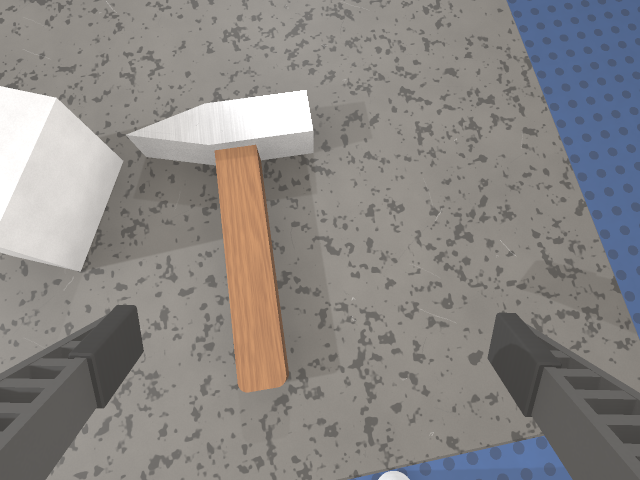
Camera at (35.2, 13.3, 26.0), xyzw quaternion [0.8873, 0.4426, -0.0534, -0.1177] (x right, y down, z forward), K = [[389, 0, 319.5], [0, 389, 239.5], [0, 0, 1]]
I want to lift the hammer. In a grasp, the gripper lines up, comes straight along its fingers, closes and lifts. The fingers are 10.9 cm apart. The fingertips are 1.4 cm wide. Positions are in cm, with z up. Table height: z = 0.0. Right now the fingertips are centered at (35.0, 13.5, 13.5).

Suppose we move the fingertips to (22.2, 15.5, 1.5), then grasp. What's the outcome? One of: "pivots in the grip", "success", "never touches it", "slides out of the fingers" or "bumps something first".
success

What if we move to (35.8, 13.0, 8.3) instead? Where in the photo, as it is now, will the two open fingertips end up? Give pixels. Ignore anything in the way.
(194, 354) and (444, 359)

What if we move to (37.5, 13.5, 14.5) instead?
(172, 403) and (570, 411)

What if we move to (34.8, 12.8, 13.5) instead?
(120, 338) and (472, 345)
